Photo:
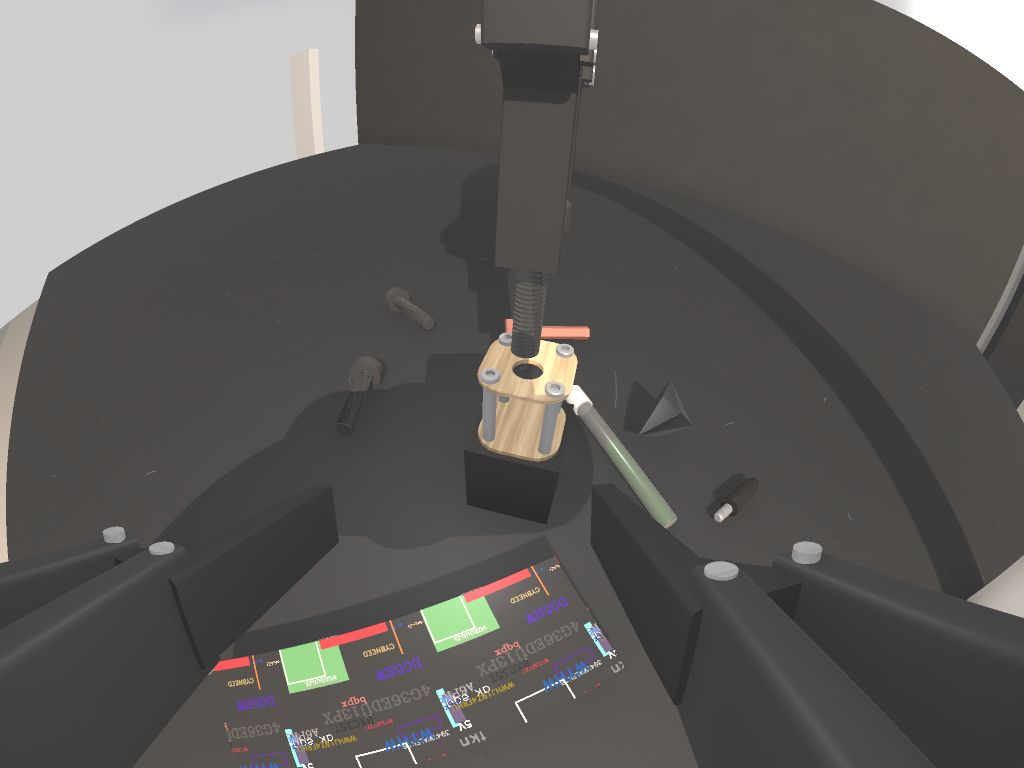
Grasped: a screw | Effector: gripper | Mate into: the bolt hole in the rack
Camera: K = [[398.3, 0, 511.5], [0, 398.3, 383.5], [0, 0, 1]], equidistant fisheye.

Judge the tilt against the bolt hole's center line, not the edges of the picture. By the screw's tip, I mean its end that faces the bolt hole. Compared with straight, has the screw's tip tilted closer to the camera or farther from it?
Closer to the camera.
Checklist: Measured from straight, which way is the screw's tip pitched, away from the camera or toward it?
The tip is pitched 5° toward the camera.
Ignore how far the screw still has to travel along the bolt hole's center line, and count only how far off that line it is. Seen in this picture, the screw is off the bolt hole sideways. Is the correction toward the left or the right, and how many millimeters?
Toward the right, 2 mm
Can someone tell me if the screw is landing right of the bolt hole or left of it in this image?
It's landing left of it.
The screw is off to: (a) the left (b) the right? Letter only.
a
